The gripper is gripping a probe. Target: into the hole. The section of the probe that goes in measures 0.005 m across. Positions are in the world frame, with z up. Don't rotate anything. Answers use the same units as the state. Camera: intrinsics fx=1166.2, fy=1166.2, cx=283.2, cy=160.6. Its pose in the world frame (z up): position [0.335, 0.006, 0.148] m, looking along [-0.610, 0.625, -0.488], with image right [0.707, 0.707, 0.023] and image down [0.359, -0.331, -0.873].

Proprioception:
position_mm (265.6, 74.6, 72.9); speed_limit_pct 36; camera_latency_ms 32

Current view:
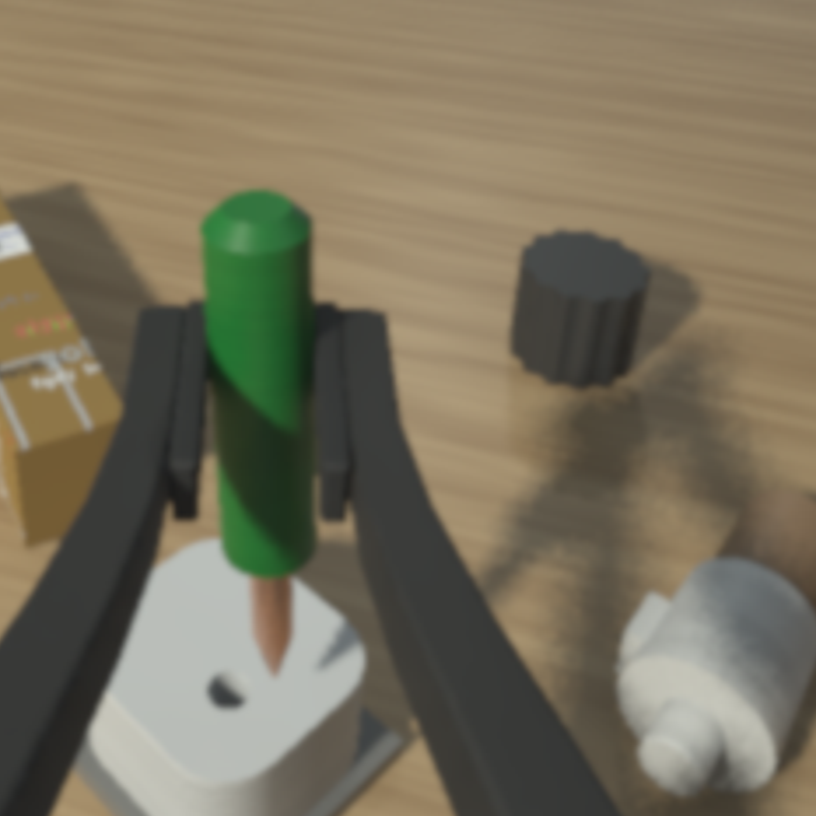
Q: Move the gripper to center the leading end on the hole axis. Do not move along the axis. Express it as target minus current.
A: (-5.8, -2.0, 0.0)
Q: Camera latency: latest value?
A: 32 ms
